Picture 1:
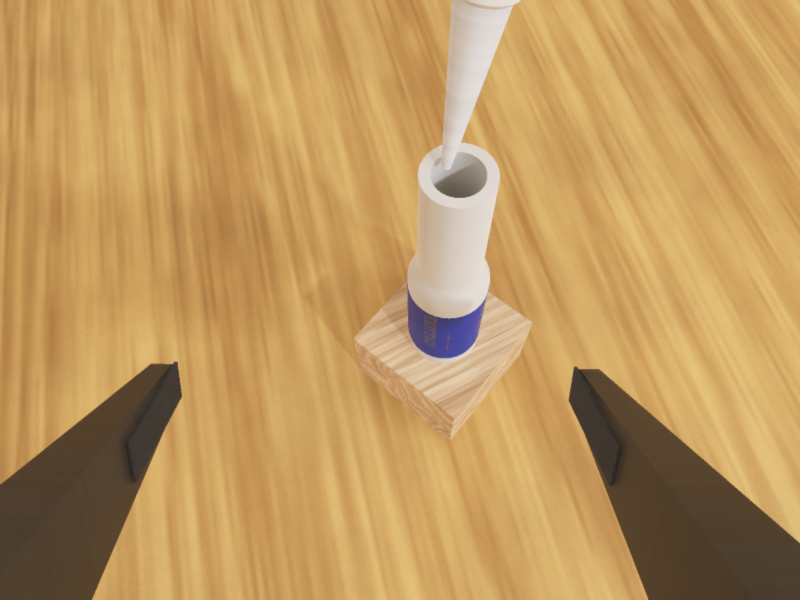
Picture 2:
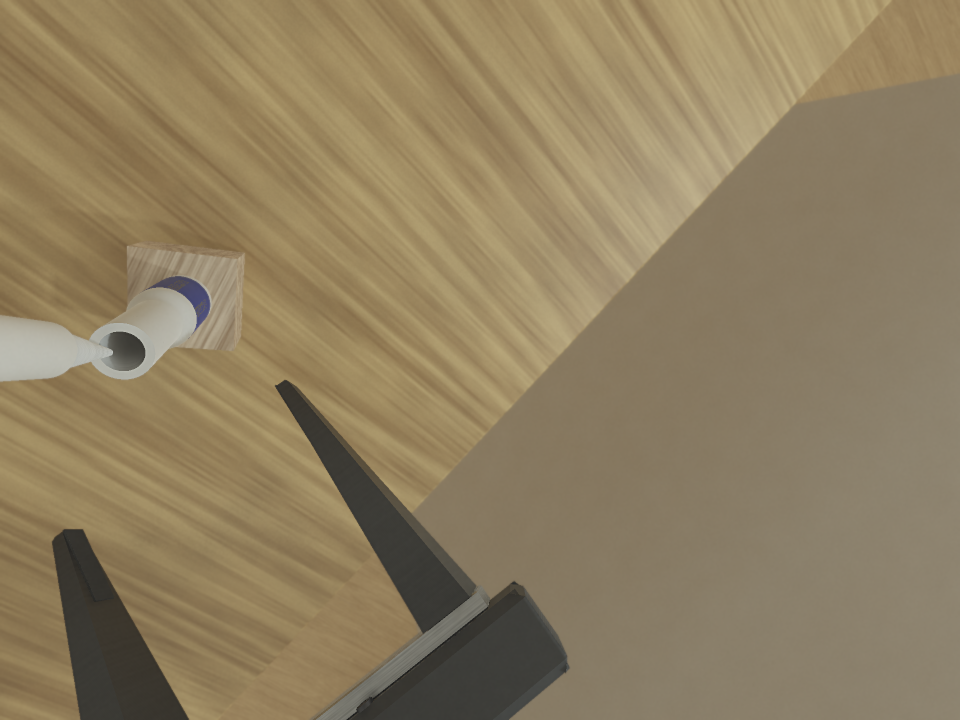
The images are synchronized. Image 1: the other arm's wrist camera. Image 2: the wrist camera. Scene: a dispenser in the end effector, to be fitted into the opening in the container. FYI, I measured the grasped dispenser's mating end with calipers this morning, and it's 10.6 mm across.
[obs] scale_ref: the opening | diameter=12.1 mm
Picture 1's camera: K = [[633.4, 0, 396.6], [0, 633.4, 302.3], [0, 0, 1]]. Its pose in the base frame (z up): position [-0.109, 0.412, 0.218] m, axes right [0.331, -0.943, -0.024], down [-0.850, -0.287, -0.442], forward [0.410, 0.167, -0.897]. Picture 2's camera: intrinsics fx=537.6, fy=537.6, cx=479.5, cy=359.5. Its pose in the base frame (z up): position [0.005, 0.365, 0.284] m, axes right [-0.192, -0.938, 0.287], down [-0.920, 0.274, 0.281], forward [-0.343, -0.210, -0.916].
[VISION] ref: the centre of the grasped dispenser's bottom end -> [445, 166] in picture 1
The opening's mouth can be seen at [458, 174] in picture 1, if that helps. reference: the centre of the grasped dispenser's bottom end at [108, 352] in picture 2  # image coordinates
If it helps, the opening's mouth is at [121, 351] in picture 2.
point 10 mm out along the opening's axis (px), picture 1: [462, 142]
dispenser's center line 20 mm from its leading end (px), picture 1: [464, 80]
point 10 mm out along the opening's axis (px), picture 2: [110, 361]
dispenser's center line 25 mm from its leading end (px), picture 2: [68, 350]
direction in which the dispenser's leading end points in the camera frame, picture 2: [-0.27, 0.00, 0.96]
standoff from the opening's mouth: 0.5 mm
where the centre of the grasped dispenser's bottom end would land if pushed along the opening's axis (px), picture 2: [109, 352]
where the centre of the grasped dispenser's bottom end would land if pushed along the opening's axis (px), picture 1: [445, 168]
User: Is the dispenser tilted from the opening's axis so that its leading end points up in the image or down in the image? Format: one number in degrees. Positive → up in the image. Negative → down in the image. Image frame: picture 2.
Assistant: -16
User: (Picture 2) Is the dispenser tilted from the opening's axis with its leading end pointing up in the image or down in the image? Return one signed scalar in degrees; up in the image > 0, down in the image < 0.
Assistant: -16
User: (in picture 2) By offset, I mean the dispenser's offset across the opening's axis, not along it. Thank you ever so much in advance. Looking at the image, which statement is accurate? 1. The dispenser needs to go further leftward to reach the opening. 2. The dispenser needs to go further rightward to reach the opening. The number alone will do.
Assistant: 2
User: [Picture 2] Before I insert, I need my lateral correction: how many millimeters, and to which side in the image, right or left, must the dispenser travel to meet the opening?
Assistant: 3.2 mm, right
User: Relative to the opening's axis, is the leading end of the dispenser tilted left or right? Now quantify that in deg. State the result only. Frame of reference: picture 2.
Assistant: 0°
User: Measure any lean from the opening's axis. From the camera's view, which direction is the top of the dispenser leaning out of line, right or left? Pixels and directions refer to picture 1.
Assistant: Right
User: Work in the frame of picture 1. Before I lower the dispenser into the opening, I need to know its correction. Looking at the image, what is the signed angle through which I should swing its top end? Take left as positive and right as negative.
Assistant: 7°
